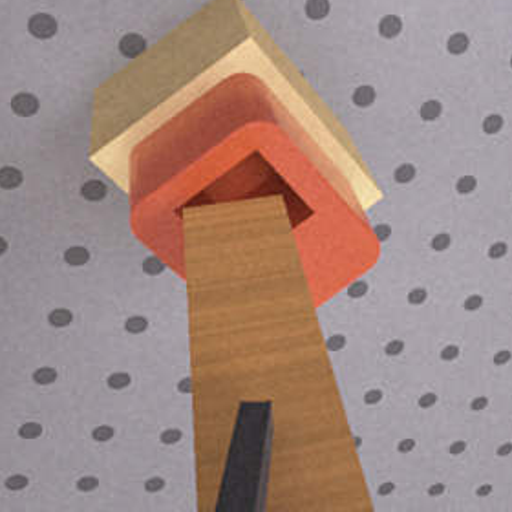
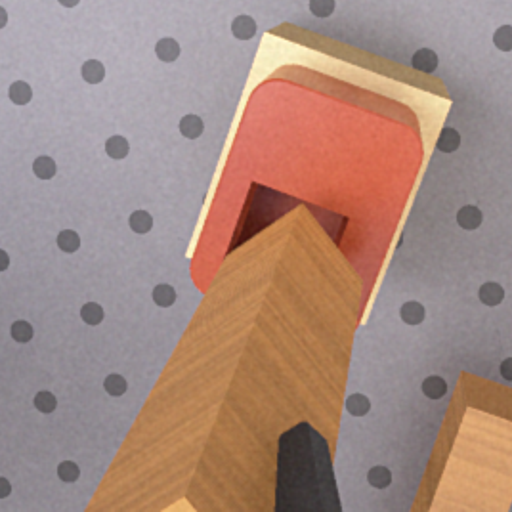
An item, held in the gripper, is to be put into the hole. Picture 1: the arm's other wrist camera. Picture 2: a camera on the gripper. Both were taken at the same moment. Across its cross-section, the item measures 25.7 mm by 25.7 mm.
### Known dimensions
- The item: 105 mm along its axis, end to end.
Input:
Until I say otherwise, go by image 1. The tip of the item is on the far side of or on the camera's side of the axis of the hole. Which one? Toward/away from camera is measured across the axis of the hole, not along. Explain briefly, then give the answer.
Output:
Image 1: leading end at (237, 244), hole at (246, 212)
Image 2: leading end at (293, 268), hole at (283, 245)
Let g be the gap along the axis, d the offset away from image 1's camera, and s the offset to the right in image 1
s ≈ -4.4 mm
In image 1 it looks 7.5 mm out along the axis: 0.57 g + 0.82 d + 0.01 s = 7.5
In image 2 it looks 4.3 mm out along the axis: 0.36 g - 0.84 d - 0.4 s = 4.3
Solving: g = 10.9 mm, d = 1.6 mm
Answer: Far side
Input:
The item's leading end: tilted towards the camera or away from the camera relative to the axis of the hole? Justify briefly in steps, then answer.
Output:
Leading end at (237, 244)
50 mm back along its center line: (258, 372)
If it were straight, that would be at (268, 385)
The difference has a component of 14.3 px towards the camera
At about 3.52 px/mm, that's 14.3 / 3.52 = 4.1 mm
Its back end leans asin(4.1 / 50) = 5° that way, so its leading end points away from the camera
Answer: Away
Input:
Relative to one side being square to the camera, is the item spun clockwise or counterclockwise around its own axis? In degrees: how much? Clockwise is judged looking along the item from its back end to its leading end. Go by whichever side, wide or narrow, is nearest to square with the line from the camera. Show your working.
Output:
Across its leading end, its midline runs from (188, 251) to (284, 236)
Square to the camera, that would run from (188, 253) to (284, 234)
So it's rolled about 3° clockwise
Answer: 3° clockwise
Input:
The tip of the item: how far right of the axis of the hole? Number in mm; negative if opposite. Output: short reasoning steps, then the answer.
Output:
Leading end at (237, 244), hole at (246, 212)
Gap along the axis ≈ 11.0 mm
Pushed straight in, it lands at (232, 220)
Its miss has a component of 16.0 px left
Scale that way ≈ 3.64 px/mm
Offset = 16.0 / 3.64 = 4.4 mm
Answer: -4.4
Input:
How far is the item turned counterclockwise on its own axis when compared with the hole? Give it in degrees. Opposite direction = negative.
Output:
-33
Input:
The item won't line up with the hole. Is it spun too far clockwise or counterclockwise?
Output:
It's spun 33° too far clockwise.
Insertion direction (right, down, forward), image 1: [-0.26, -0.40, 0.88]
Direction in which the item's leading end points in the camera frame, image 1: [-0.22, -0.33, 0.92]
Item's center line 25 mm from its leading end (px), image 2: (276, 316)
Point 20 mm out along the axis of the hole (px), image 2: (272, 273)
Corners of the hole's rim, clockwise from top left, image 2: (251, 180), (349, 217), (314, 310), (218, 273)
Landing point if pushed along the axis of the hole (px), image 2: (298, 253)
